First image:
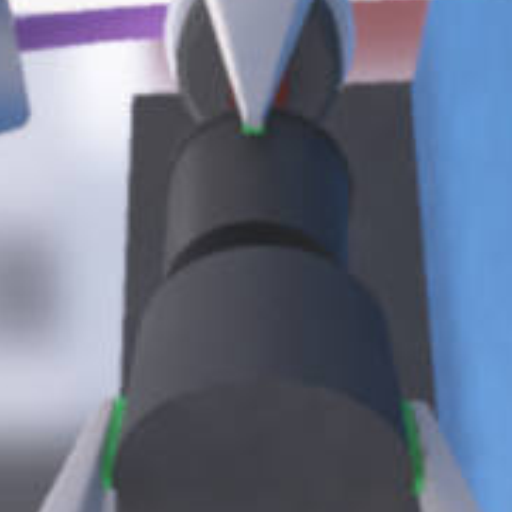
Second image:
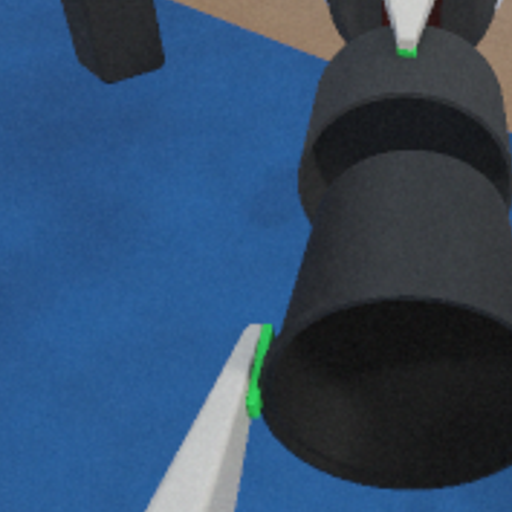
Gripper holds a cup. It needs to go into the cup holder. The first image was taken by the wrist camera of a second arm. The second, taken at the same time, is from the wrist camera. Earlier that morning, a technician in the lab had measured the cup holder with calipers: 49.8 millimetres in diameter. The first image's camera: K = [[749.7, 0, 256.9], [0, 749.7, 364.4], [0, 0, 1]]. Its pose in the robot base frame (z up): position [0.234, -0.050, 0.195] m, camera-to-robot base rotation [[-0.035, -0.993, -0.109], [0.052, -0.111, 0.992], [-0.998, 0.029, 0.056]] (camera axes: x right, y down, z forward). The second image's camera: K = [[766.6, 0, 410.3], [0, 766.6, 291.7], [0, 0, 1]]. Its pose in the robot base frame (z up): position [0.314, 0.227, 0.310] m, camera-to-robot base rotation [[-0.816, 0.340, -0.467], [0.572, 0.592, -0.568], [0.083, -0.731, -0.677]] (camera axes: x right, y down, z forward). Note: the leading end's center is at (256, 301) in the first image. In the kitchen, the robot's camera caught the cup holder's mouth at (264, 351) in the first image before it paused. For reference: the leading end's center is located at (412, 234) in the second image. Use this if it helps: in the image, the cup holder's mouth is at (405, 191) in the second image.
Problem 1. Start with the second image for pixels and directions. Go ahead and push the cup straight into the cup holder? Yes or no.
Yes. It's lined up and straight, so guide it straight in.
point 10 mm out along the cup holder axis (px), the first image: (264, 321)
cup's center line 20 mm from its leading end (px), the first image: (257, 252)
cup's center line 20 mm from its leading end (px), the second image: (410, 295)
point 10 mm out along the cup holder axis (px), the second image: (404, 215)
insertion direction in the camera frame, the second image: [0.02, -0.67, 0.74]
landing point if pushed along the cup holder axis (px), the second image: (413, 184)
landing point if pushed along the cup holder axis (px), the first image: (254, 357)
